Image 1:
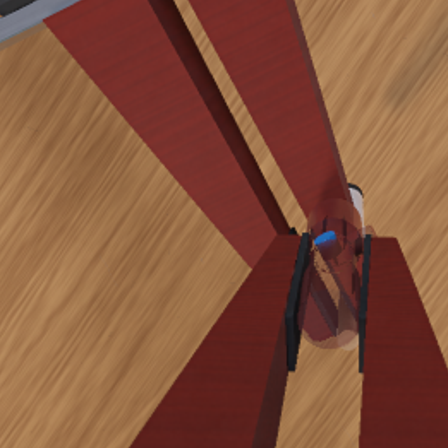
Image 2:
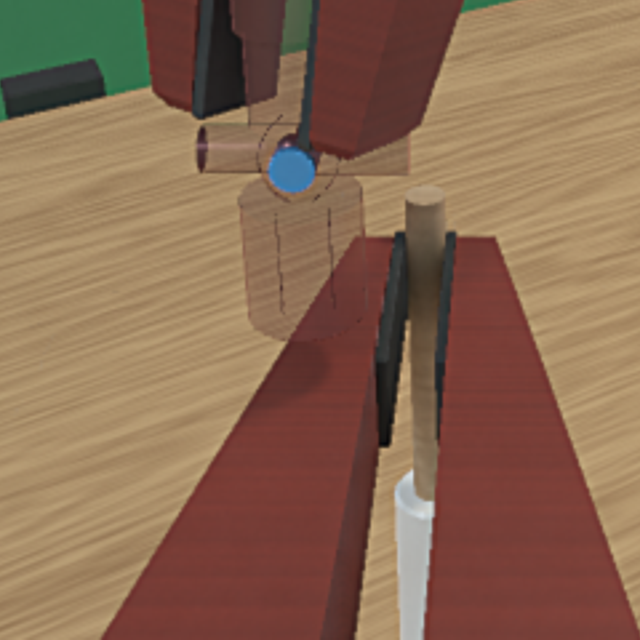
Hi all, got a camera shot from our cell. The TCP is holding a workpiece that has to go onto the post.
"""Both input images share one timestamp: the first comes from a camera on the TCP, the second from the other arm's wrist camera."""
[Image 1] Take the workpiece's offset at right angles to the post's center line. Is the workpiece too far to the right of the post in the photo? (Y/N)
N

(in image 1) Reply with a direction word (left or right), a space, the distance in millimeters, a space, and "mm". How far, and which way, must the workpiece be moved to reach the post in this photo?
right 4.4 mm

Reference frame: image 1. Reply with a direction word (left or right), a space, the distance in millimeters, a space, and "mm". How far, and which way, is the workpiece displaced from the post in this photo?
left 4.4 mm

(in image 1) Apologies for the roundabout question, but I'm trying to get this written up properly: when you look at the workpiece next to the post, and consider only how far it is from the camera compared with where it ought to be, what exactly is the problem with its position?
It's too close to the camera
